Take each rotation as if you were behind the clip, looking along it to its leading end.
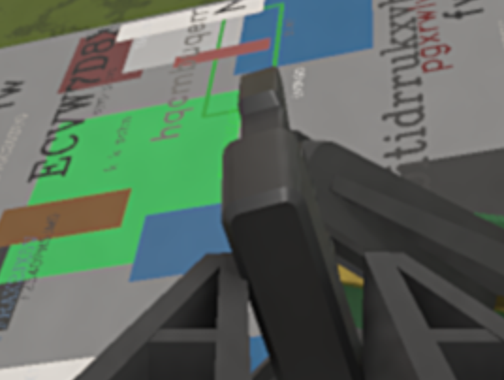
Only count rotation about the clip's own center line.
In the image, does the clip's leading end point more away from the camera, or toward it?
away

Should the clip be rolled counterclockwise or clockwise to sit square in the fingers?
clockwise
